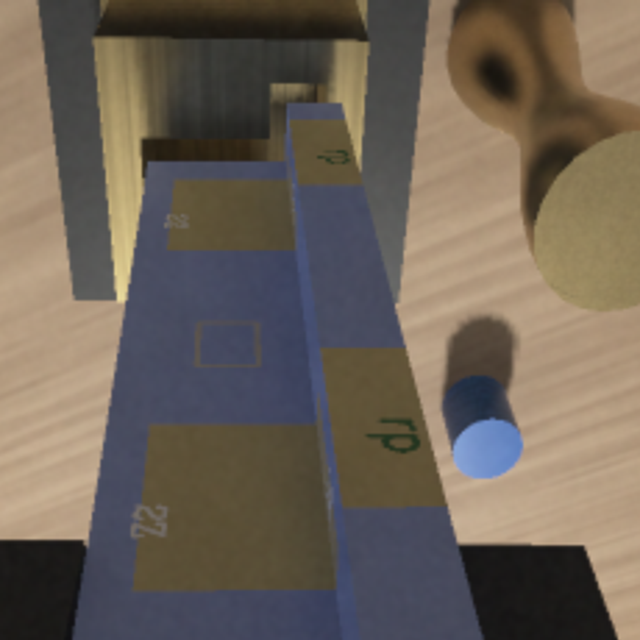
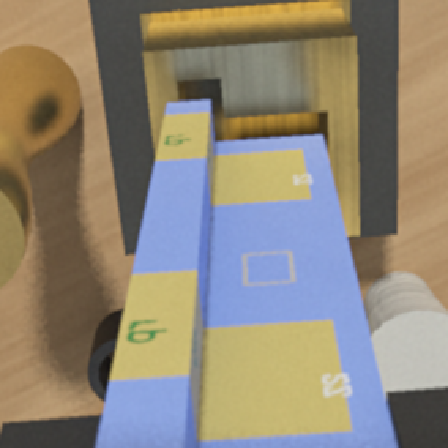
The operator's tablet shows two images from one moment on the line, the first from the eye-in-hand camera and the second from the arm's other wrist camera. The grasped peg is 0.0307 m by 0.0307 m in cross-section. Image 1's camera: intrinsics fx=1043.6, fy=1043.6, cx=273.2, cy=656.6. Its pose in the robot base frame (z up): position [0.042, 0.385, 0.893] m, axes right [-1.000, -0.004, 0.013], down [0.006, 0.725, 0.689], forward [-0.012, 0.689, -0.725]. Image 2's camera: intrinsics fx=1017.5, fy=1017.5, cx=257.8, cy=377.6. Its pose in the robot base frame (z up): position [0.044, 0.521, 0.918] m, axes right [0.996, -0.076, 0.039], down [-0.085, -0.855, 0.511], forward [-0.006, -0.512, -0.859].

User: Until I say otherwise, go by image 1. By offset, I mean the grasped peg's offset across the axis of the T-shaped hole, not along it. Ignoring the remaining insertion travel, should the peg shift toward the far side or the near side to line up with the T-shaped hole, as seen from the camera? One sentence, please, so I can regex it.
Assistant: It should shift toward the far side.
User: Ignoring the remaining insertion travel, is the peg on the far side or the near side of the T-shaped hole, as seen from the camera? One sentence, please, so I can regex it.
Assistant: It is on the near side.
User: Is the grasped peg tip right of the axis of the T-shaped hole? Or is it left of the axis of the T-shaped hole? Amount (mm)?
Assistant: Right, 1.9 mm
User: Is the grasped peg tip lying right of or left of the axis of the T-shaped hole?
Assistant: Right
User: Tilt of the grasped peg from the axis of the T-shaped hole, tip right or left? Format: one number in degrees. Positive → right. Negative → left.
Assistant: -1
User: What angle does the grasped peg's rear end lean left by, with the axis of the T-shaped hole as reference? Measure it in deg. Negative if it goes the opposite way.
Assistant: -1
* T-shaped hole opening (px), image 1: [232, 182]
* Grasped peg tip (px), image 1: [243, 201]
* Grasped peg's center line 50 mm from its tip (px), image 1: [248, 342]
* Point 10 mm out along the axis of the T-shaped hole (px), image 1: [232, 203]
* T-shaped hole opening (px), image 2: [256, 148]
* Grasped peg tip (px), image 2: [249, 169]
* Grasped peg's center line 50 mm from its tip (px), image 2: [252, 271]
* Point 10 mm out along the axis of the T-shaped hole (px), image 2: [258, 163]
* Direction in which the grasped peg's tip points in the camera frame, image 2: [-0.02, -0.51, 0.86]
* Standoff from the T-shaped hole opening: 11.0 mm
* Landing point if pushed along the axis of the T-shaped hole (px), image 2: [247, 152]
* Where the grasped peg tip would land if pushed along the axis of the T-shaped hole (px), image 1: [244, 177]
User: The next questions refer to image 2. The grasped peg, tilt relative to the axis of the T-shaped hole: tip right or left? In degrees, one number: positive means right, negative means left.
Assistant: 1
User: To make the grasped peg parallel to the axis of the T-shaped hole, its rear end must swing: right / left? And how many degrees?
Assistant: Right, 1°
